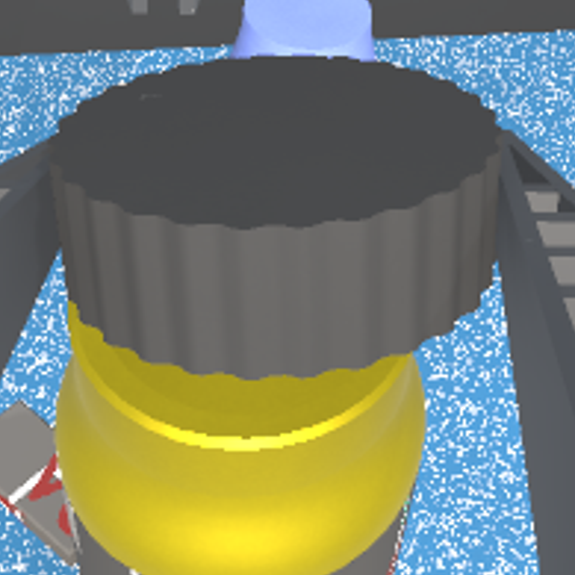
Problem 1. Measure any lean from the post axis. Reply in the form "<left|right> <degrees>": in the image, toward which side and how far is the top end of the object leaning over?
left 4
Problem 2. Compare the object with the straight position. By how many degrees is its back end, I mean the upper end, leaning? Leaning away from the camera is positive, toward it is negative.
+20°
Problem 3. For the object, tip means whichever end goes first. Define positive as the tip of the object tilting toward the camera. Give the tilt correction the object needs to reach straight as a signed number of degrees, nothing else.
-20
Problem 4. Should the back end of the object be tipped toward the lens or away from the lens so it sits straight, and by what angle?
Toward the lens, 20°
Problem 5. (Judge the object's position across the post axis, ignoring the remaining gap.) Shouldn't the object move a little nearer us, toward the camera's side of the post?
No
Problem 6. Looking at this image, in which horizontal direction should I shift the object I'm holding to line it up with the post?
To the left.
